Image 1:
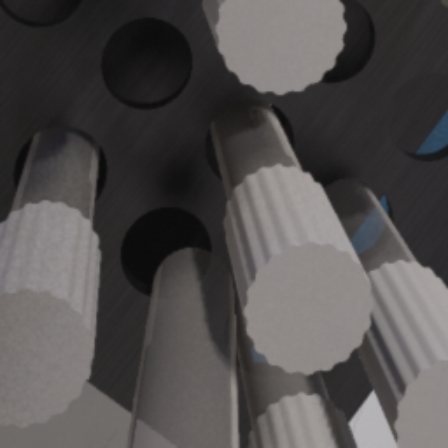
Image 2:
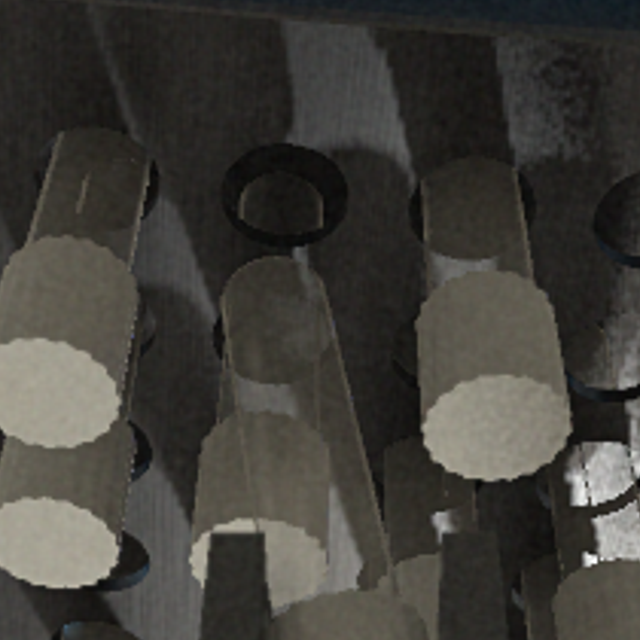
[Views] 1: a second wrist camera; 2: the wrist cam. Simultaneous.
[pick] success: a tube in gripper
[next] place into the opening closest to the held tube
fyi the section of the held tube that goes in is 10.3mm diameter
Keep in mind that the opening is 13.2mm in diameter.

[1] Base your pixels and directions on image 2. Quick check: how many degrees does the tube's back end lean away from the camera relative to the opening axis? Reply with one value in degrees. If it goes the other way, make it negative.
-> -1
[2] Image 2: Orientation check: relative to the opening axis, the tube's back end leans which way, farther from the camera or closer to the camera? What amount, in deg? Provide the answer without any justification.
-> Closer, 1°
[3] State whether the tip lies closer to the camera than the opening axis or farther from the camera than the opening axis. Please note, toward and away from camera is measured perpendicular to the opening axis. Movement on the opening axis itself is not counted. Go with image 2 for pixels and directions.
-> Farther
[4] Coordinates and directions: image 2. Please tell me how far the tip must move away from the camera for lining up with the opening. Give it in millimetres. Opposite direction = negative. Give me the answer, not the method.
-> -4.0
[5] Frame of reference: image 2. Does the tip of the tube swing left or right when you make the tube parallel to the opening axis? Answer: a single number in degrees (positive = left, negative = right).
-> -9
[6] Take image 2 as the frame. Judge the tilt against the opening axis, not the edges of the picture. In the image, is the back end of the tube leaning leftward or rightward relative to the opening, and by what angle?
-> Rightward, 9°
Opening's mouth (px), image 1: (166, 252)
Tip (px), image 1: (193, 285)
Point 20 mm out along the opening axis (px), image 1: (175, 364)
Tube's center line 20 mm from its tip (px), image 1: (185, 408)
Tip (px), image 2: (272, 294)
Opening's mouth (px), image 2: (284, 196)
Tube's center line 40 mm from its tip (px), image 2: (333, 599)
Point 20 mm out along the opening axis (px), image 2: (277, 320)
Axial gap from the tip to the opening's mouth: 11.2 mm
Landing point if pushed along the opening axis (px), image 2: (276, 227)
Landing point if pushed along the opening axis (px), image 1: (186, 232)
